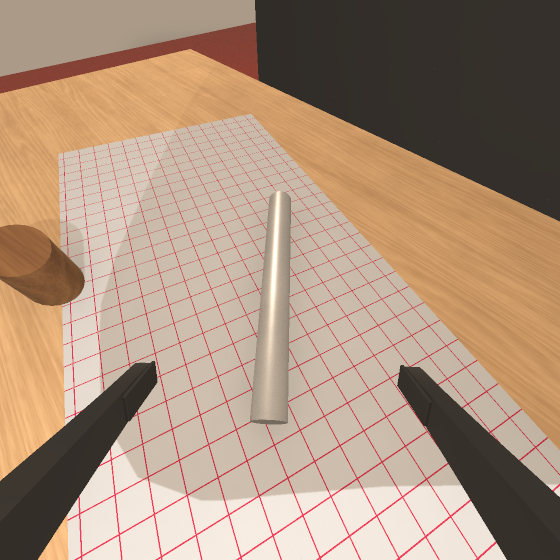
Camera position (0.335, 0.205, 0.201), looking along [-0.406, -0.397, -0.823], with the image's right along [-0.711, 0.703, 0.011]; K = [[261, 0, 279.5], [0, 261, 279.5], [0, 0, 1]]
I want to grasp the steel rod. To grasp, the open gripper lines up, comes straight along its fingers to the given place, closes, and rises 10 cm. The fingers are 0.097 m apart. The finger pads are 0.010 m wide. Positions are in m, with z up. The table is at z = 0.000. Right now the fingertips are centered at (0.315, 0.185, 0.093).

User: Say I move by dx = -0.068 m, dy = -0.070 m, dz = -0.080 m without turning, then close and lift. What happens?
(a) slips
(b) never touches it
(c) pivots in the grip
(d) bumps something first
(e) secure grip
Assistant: e
